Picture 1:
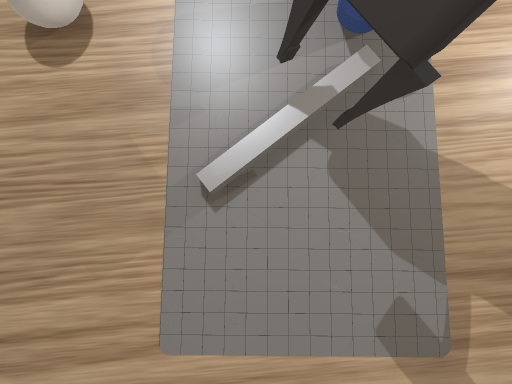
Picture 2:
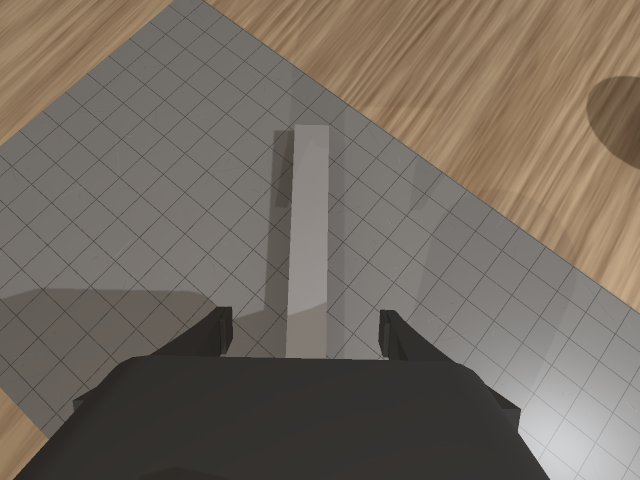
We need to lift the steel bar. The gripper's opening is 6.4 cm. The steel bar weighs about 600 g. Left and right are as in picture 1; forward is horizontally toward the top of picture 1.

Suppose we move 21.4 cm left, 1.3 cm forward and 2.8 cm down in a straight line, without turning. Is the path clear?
Yes
